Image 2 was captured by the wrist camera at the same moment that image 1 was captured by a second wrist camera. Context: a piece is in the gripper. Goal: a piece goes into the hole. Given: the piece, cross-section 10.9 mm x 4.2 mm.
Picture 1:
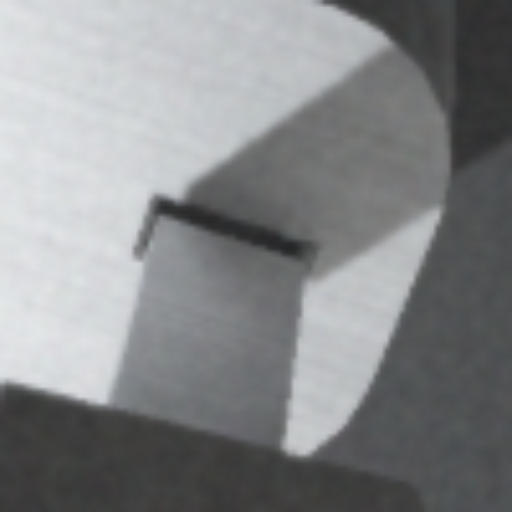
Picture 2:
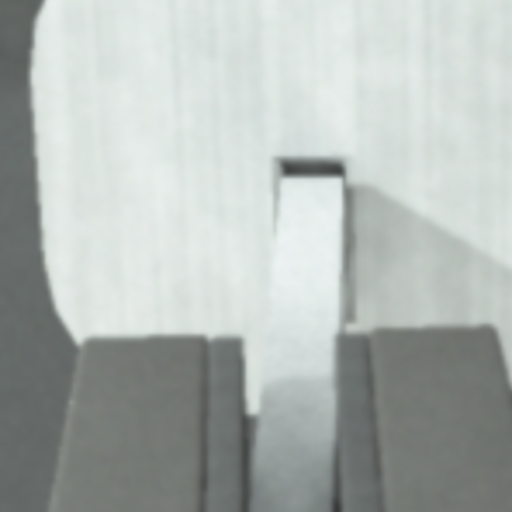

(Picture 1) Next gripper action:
It's lined up and straight, so guide it straight in.
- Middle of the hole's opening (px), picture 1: (225, 251)
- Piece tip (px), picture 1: (224, 263)
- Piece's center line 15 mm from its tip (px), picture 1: (203, 370)
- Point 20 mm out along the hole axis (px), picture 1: (196, 394)
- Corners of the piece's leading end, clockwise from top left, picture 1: (158, 214), (307, 263), (288, 312), (141, 264)
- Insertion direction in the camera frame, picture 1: [0.14, -0.50, 0.86]
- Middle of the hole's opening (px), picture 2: (314, 241)
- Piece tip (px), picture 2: (314, 252)
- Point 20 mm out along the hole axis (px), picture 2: (308, 360)
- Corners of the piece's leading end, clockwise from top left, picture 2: (281, 178), (342, 176), (346, 325), (286, 326)
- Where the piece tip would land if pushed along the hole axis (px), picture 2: (314, 242)
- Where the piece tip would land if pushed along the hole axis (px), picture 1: (226, 251)
